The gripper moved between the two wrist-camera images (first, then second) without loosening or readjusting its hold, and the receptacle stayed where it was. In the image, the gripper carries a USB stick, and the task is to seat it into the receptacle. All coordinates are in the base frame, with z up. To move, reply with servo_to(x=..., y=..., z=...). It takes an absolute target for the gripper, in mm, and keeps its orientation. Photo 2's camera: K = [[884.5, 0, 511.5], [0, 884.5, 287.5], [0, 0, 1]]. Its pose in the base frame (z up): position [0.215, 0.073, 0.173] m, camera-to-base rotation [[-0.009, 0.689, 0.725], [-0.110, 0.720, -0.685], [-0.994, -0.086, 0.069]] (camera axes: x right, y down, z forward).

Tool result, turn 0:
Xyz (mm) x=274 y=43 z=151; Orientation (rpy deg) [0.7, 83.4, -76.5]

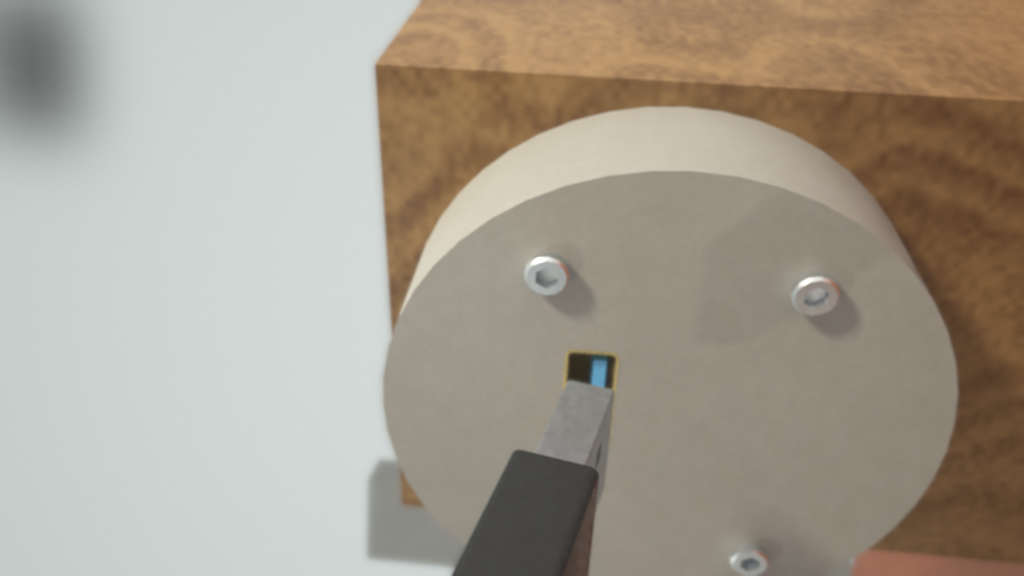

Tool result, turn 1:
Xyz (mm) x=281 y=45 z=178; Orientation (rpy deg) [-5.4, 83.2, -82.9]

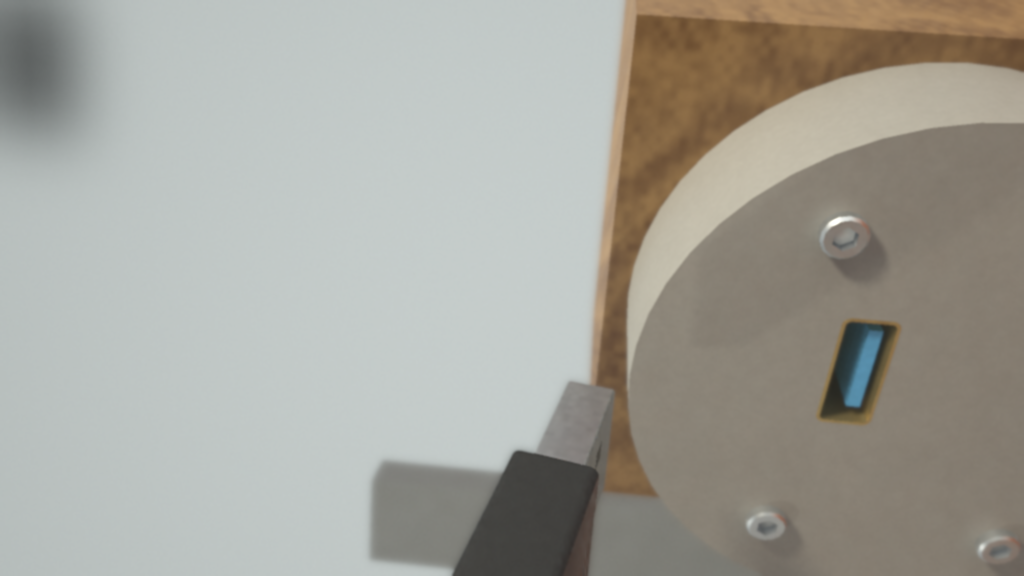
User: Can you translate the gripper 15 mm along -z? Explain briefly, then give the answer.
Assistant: Now at x=281 y=45 z=178
Move by x=0 y=0 z=-15
x: 281 + 0 = 281
y: 45 + 0 = 45
z: 178 - 15 = 163
Answer: servo_to(x=281, y=45, z=163)
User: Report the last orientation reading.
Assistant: [-5.4, 83.2, -82.9]
